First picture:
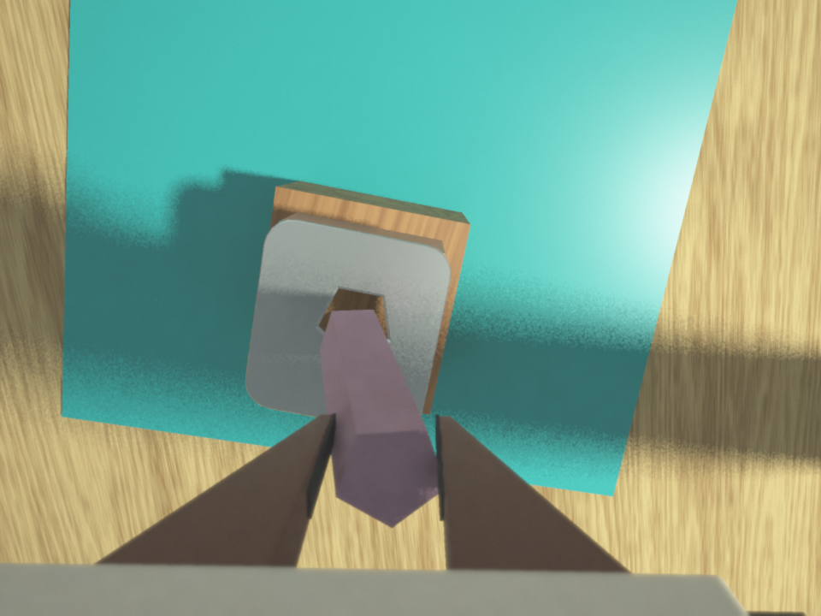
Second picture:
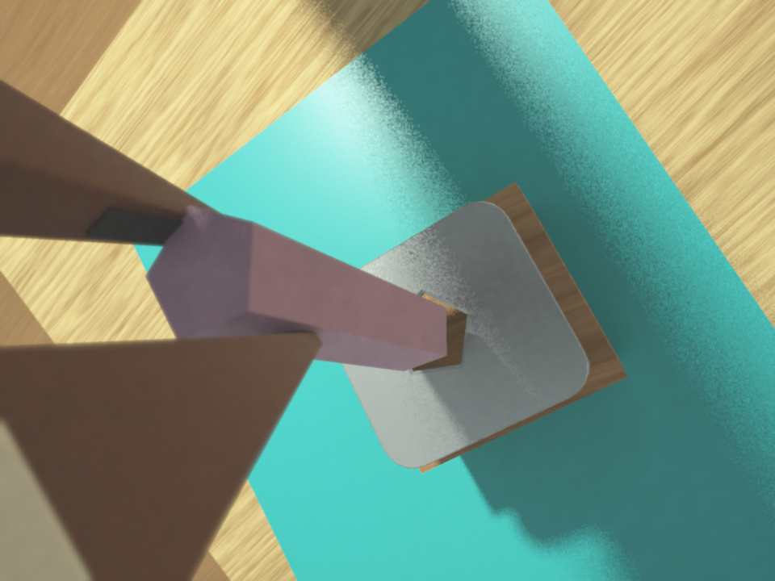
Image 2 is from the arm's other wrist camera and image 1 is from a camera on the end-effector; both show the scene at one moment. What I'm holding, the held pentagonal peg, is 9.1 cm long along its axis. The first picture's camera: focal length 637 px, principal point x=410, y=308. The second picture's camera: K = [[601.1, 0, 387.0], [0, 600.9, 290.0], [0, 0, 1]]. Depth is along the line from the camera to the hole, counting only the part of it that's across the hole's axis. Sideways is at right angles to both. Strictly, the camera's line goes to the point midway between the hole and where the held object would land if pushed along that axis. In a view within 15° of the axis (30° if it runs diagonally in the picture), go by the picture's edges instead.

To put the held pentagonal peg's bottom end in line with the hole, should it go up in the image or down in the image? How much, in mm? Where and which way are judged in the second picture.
1 mm down

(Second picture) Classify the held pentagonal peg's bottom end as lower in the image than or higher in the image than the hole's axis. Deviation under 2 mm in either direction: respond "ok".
ok

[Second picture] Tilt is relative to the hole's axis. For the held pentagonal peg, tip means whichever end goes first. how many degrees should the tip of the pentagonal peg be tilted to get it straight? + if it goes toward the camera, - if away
-4°

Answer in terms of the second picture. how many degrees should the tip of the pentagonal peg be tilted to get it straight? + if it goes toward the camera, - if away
-4°

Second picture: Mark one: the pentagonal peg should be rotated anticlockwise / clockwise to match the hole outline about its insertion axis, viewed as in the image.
clockwise

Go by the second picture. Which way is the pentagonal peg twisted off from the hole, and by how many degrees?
Counterclockwise, 10°

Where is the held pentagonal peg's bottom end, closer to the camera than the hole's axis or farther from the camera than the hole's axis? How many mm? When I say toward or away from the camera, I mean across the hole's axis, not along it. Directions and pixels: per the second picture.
0 mm

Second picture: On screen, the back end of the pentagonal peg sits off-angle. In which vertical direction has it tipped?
Up

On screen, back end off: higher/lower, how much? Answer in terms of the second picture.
Higher, 10°
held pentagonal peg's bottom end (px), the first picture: x=353, y=337
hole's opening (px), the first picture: x=354, y=322
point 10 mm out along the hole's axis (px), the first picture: x=352, y=329
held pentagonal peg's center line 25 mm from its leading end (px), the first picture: x=360, y=363
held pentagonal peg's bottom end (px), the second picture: x=415, y=332
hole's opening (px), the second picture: x=430, y=334
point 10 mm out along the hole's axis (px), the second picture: x=421, y=336
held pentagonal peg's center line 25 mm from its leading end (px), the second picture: x=379, y=322
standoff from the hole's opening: 17 mm
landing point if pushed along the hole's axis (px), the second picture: x=430, y=329
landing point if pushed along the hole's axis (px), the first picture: x=358, y=324

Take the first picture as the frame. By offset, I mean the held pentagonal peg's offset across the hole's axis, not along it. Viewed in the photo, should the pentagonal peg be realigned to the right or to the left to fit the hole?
Left
